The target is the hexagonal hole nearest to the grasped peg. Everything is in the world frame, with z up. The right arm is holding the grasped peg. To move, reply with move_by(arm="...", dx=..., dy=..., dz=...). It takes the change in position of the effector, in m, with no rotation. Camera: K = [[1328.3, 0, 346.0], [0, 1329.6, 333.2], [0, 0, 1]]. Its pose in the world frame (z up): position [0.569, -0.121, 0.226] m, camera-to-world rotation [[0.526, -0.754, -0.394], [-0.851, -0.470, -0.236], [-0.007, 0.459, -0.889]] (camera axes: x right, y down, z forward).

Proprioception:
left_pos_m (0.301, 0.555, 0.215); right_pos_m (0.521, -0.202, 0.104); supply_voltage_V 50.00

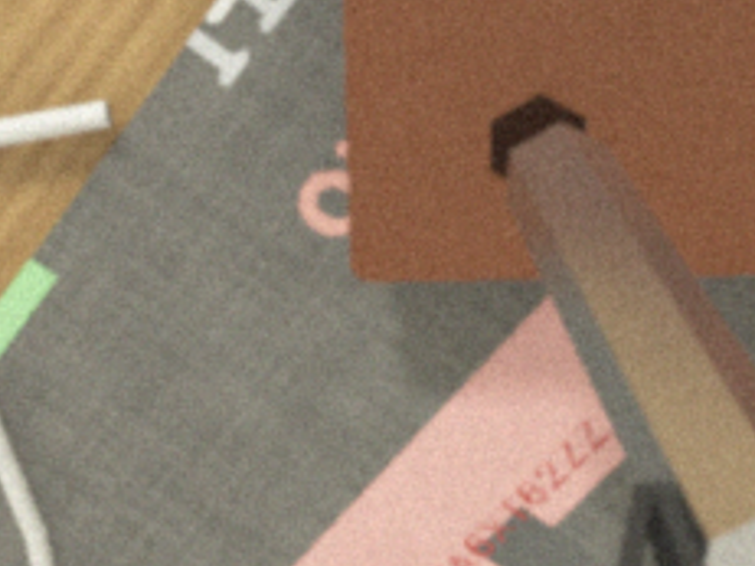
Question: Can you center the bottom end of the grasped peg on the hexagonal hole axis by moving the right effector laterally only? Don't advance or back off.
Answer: move_by(arm="right", dx=-0.002, dy=-0.001, dz=0.000)

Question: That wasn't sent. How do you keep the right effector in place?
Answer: move_by(arm="right", dx=0.000, dy=0.000, dz=0.000)
